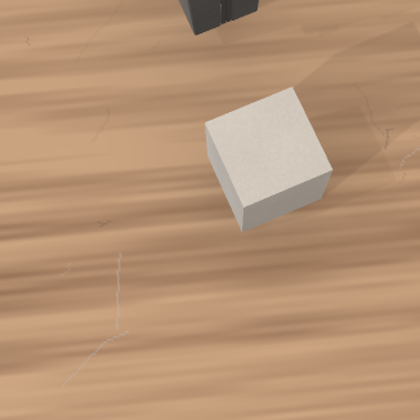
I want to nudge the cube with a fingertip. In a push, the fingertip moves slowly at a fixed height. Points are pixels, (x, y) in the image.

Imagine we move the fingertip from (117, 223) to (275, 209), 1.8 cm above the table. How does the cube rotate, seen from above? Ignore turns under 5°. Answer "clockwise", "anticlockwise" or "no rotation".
anticlockwise
